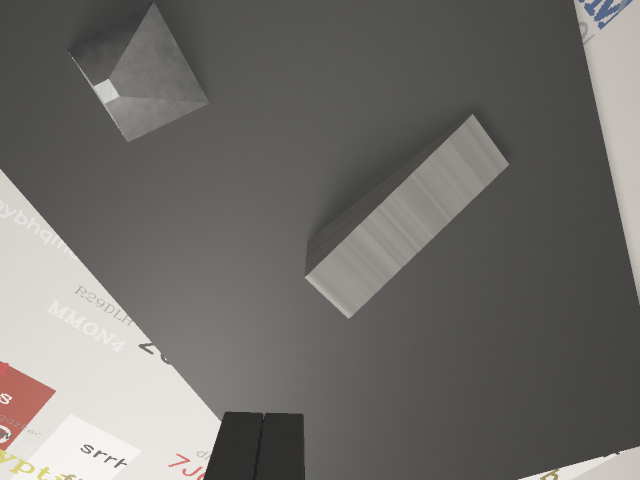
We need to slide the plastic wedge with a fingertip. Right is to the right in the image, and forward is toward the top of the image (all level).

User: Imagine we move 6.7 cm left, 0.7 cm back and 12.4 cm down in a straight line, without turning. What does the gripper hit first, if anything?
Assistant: Nothing
